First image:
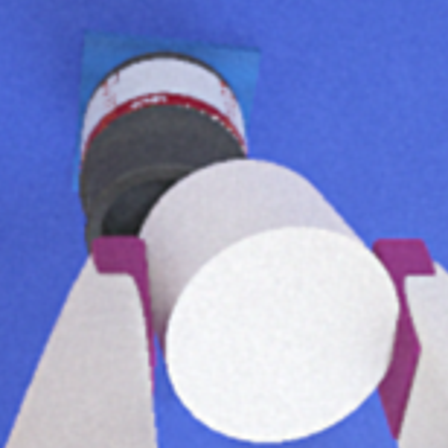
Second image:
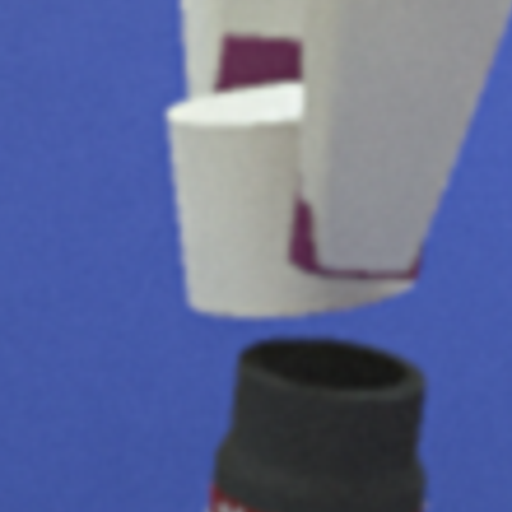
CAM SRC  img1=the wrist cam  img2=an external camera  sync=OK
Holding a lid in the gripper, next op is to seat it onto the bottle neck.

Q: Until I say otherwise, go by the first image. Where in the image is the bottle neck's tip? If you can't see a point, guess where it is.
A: (166, 237)
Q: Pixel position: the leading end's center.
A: (236, 257)
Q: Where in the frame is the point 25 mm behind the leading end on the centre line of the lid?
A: (280, 332)
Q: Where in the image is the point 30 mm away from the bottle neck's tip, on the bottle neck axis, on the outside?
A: (170, 354)
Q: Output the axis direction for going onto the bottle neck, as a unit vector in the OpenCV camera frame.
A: [-0.01, -0.57, 0.82]
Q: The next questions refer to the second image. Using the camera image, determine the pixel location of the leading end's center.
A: (302, 291)
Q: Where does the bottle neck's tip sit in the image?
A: (332, 365)
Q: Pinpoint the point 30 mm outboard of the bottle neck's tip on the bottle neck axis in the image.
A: (356, 155)
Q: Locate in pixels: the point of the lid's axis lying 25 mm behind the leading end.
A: (282, 116)
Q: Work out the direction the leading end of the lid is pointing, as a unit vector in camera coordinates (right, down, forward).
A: [0.11, 0.99, 0.07]
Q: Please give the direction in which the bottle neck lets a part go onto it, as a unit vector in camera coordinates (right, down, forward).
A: [-0.09, 0.98, 0.17]
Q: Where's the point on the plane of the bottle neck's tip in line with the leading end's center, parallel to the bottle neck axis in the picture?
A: (296, 340)
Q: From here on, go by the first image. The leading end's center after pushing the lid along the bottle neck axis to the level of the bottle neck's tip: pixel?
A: (233, 233)
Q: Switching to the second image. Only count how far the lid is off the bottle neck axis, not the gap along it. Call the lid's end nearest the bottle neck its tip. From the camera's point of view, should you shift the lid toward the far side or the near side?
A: The near side
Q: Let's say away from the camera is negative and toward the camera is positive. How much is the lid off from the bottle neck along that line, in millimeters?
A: -9 mm
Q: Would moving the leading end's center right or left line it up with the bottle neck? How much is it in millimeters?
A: Right, 5 mm
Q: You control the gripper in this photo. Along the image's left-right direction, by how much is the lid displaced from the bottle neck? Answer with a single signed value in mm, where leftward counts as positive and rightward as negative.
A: +5 mm
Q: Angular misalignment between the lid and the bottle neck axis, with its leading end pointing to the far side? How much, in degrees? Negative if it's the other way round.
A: -4
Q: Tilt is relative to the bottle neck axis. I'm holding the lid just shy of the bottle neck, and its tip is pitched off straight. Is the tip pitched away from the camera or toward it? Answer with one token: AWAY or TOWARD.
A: TOWARD
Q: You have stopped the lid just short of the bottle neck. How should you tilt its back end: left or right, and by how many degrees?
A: Right, 13°
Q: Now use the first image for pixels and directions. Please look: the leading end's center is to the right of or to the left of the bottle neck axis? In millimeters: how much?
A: Right, 11 mm
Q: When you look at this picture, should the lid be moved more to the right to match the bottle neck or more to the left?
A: left
